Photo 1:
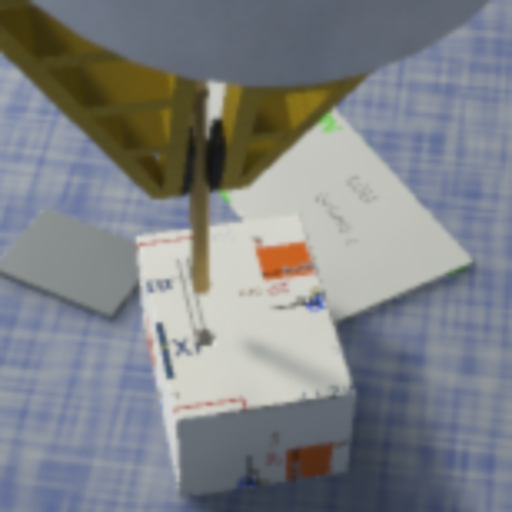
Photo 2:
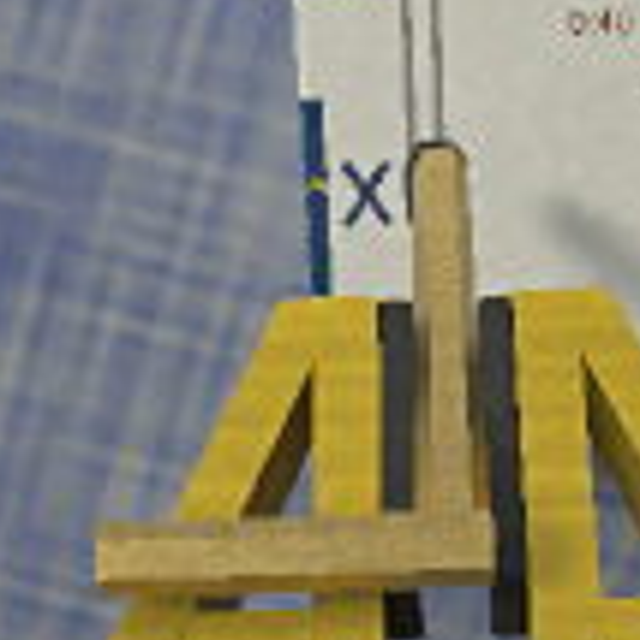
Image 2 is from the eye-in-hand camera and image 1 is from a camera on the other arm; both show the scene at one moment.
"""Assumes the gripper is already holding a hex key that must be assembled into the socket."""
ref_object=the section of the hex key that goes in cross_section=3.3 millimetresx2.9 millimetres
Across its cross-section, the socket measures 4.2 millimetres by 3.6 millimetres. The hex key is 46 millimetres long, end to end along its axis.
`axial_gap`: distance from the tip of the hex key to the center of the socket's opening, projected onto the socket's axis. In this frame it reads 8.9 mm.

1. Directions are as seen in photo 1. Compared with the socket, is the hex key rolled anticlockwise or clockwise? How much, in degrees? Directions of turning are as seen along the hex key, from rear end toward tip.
Hard to tell from this view: somewhere between 6° clockwise and 24° anticlockwise. A closer look or another angle would help.

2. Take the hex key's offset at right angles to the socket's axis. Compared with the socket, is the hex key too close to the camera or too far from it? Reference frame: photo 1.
Too far

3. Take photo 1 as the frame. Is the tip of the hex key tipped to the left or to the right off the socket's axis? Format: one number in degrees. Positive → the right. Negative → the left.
0

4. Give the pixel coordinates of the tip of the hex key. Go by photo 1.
(201, 289)

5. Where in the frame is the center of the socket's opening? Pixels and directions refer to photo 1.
(205, 337)

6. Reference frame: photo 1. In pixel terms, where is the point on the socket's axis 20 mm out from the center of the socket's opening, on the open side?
(203, 260)

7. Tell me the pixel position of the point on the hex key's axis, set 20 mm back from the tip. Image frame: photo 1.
(199, 206)

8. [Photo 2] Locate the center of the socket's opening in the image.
(438, 170)

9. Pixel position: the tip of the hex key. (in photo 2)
(440, 168)

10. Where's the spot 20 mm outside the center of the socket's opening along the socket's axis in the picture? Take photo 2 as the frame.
(441, 305)

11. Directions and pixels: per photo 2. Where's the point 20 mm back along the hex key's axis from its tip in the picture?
(445, 311)

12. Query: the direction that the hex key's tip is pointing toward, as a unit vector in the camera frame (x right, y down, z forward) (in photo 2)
[-0.03, -0.37, 0.93]

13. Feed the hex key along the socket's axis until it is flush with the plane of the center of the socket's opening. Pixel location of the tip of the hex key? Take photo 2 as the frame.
(439, 115)

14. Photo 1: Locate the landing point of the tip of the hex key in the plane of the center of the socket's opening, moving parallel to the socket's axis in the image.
(202, 322)

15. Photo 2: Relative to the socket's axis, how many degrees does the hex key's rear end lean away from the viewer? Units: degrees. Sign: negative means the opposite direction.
0
